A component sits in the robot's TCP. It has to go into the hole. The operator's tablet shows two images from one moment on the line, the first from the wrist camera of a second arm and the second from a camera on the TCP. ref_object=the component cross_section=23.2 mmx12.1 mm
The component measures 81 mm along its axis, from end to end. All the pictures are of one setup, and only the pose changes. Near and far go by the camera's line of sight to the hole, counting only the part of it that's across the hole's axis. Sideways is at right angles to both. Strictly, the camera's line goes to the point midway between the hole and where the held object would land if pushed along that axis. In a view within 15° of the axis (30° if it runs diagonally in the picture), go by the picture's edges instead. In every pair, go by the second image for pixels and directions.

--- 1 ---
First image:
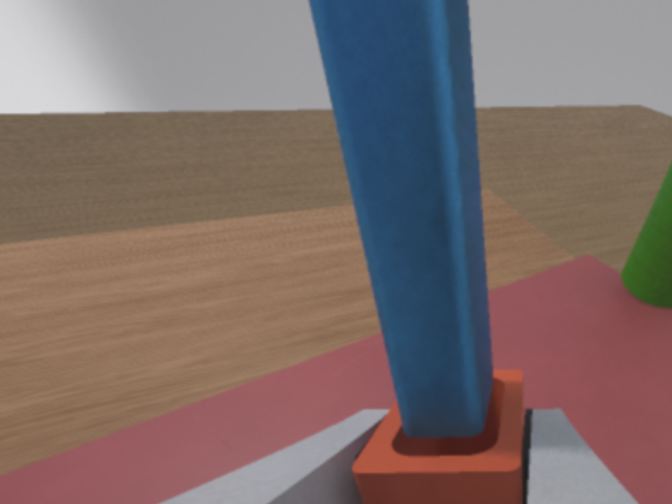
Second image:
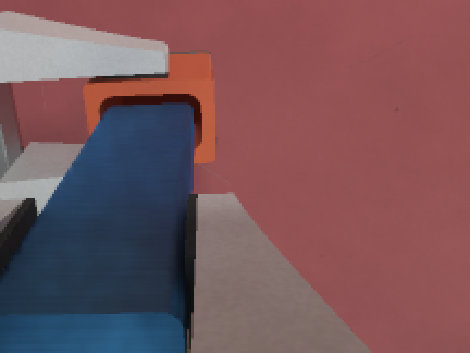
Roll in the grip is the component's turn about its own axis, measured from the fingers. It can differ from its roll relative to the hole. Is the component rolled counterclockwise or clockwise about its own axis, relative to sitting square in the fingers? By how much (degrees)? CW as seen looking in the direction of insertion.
0°
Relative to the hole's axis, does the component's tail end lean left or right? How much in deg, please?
0°
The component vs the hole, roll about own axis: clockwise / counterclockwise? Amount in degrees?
0°
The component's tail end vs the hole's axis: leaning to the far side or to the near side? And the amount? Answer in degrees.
0°
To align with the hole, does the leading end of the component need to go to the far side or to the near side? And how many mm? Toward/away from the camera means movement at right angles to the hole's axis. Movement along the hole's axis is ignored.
0.0 mm

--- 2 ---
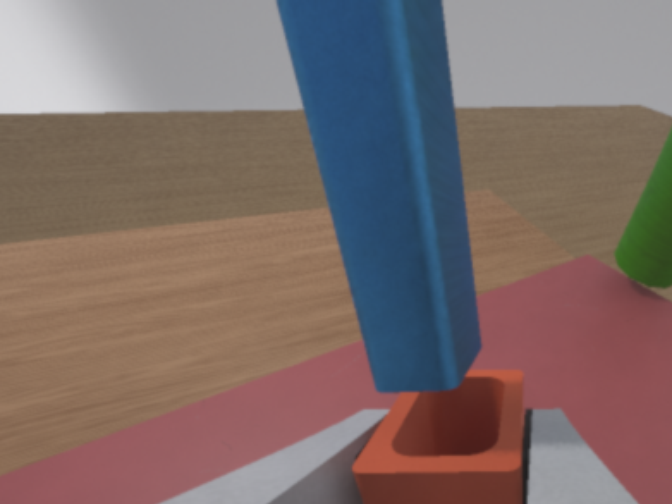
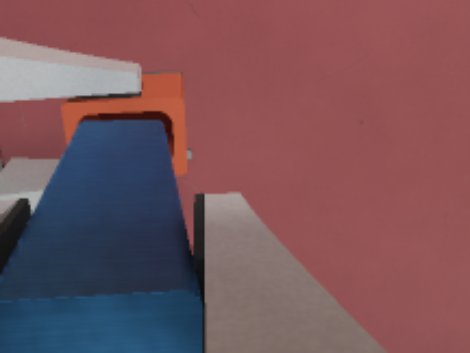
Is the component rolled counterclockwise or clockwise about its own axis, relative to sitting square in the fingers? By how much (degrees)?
2° clockwise
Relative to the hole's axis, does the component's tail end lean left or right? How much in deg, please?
3° right
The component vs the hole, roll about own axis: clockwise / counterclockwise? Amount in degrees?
3° clockwise
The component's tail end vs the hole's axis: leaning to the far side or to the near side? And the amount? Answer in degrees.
4° to the near side
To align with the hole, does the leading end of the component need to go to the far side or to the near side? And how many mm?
2.0 mm to the far side

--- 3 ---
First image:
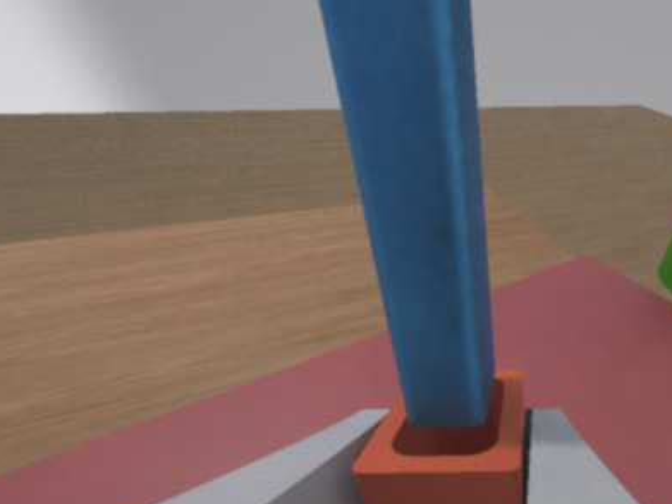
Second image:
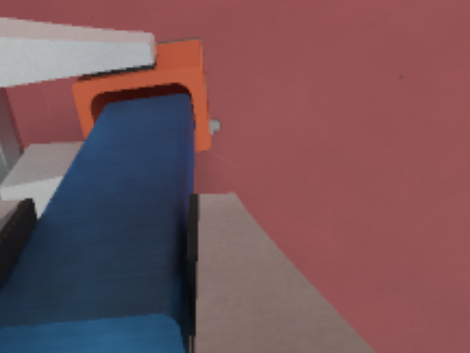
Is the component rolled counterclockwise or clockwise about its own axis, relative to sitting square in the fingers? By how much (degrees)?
5° counterclockwise
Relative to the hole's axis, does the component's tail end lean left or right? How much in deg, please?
0°
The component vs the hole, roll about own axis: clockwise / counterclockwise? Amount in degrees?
0°
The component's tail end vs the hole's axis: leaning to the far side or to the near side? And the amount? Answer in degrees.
0°
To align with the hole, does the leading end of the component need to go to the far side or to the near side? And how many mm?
0.6 mm to the far side
